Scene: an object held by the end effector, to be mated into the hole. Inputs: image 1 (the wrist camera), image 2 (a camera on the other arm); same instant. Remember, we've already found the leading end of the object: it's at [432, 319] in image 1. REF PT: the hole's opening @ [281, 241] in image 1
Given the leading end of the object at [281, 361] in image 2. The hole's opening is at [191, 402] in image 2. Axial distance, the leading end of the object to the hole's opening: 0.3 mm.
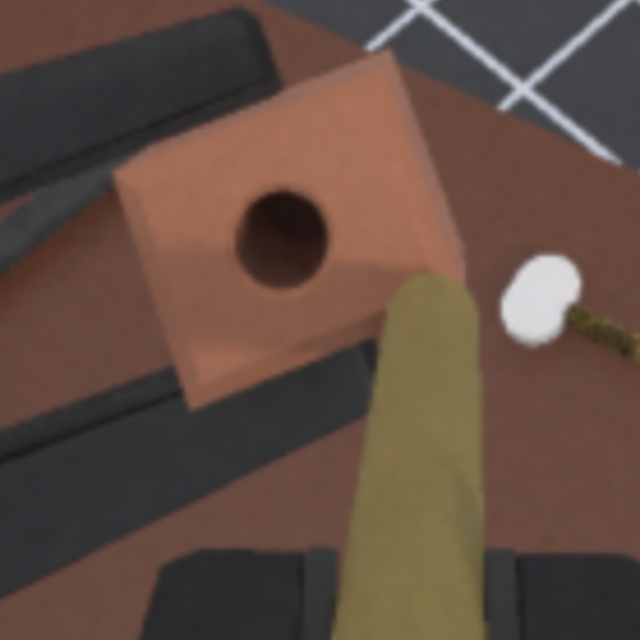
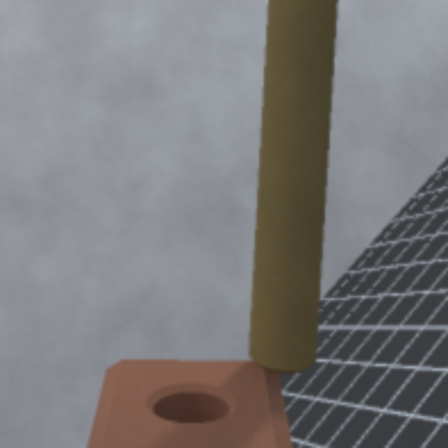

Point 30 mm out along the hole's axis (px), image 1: [237, 325]
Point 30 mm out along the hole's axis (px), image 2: [191, 66]
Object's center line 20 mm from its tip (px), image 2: [293, 160]
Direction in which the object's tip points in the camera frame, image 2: [-0.05, 1.00, 0.08]
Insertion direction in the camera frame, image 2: [0.00, 1.00, 0.04]
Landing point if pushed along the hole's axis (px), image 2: [281, 364]
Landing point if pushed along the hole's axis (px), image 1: [432, 318]
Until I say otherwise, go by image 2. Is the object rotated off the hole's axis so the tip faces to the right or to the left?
Left
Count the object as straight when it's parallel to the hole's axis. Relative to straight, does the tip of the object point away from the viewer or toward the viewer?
away
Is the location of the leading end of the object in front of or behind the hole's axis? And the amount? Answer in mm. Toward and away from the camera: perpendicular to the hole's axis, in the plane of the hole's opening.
8.7 mm behind
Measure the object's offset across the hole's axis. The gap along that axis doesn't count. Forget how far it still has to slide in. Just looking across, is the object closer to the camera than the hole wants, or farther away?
farther away
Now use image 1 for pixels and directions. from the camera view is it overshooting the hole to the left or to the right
to the right
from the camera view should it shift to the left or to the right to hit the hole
to the left
